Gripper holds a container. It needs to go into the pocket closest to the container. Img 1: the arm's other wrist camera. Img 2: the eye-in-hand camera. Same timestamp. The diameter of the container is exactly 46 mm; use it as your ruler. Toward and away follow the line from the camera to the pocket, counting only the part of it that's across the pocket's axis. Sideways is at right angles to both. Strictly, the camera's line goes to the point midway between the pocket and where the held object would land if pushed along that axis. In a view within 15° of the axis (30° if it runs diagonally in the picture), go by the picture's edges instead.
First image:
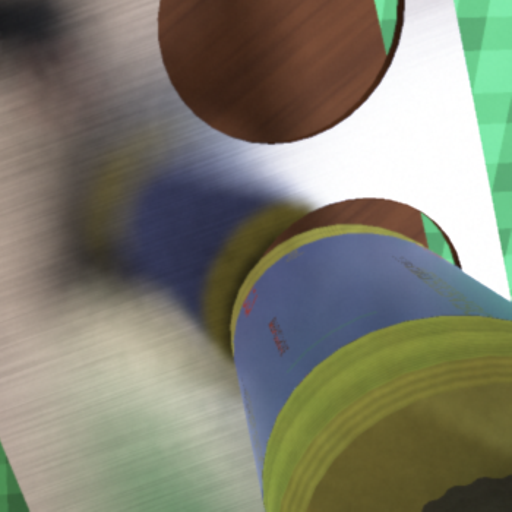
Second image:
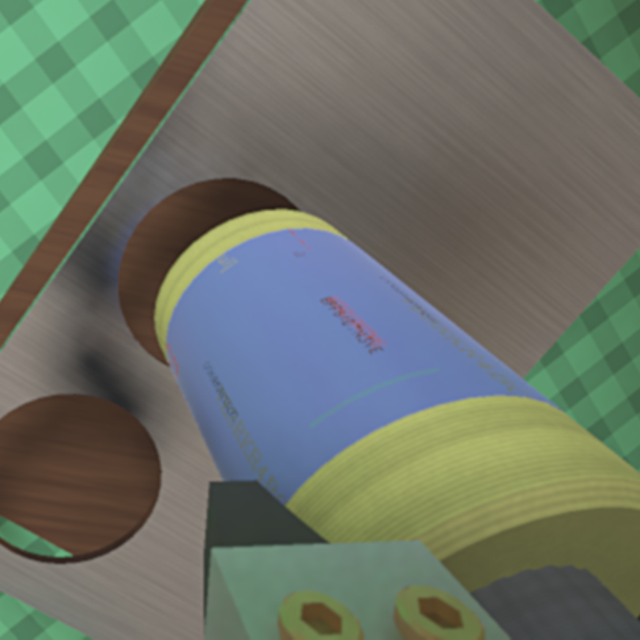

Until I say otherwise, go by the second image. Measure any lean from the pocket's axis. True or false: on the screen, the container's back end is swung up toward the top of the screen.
False
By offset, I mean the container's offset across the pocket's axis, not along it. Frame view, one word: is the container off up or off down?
down
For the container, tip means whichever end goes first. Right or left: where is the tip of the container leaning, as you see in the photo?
left
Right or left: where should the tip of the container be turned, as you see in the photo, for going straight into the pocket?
right
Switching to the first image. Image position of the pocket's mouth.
(355, 306)
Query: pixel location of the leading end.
(345, 332)
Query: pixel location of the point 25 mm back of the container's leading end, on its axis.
(382, 386)
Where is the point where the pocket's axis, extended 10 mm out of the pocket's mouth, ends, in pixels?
(381, 327)
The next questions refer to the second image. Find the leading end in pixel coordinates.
(251, 298)
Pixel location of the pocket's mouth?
(220, 281)
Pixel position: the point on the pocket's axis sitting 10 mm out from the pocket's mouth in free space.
(235, 294)
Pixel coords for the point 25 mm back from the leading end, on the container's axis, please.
(308, 372)
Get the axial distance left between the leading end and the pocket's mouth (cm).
0.61
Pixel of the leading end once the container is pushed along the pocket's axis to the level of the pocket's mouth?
(241, 290)
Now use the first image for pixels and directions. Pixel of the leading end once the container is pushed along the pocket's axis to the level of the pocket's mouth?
(331, 319)
